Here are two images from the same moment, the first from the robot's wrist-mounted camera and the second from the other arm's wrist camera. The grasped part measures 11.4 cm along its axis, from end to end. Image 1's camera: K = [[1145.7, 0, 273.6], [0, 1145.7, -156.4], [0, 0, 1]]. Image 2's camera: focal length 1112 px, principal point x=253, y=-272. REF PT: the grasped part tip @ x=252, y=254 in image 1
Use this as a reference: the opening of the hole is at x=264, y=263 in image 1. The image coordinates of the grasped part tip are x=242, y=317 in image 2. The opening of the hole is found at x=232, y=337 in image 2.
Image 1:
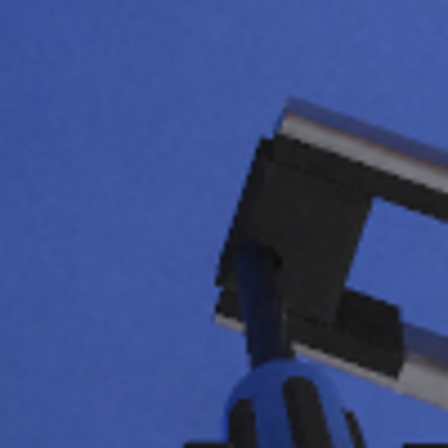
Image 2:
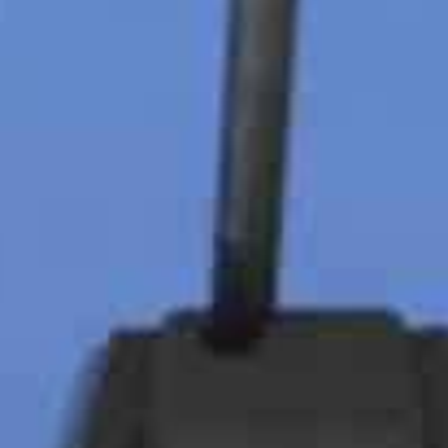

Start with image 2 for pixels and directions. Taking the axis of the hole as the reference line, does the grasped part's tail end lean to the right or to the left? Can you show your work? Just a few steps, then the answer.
Tip at x=242, y=317
20 mm back along its center line: x=255, y=129
If it were straight, that would be at x=239, y=120
The difference has a component of 15.5 px to the right
At about 10.16 px/mm, that's 15.5 / 10.16 = 1.5 mm
Its tail end leans asin(1.5 / 20) = 4° that way, so its tip points to the left
So: Right
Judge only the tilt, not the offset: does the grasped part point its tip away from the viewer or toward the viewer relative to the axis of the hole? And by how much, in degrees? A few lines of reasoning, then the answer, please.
Tip at x=242, y=317
20 mm back along its center line: x=255, y=129
If it were straight, that would be at x=239, y=120
The difference has a component of 7.4 px toward the viewer
At about 4.27 px/mm, that's 7.4 / 4.27 = 1.7 mm
Its tail end leans asin(1.7 / 20) = 5° that way, so its tip points away from the viewer
So: Away, 5°
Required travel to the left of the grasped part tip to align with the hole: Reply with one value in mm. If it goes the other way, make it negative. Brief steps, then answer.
Tip at x=242, y=317, hole at x=232, y=337
Gap along the axis ≈ 0.4 mm
Pushed straight in, it lands at x=242, y=321
Its miss has a component of 10.1 px to the right
Scale that way ≈ 10.09 px/mm
Offset = 10.1 / 10.09 = 1.0 mm
So: 1.0
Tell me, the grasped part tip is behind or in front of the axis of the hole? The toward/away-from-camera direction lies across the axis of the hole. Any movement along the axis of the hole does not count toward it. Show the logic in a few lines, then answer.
Image 2: tip at x=242, y=317, hole at x=232, y=337
Image 1: tip at x=252, y=254, hole at x=264, y=263
Let g be the gap along the axis, d the offset away from image 2's camera, and s the offset to the right in image 2
s ≈ 1.0 mm
In image 2 it looks 1.8 mm out along the axis: 0.85 g + 0.53 d = 1.8
In image 1 it looks -2.4 mm across the axis (right is positive): -0.98 d + 0.19 s = -2.4
Solving: g = 0.5 mm, d = 2.6 mm
So: Behind
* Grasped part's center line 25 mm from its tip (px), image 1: x=261, y=303
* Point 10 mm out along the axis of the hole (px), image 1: x=262, y=284
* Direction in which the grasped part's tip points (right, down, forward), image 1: [-0.08, 0.05, 1.00]
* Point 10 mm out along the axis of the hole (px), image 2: x=231, y=237
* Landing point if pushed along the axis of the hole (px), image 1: x=252, y=253
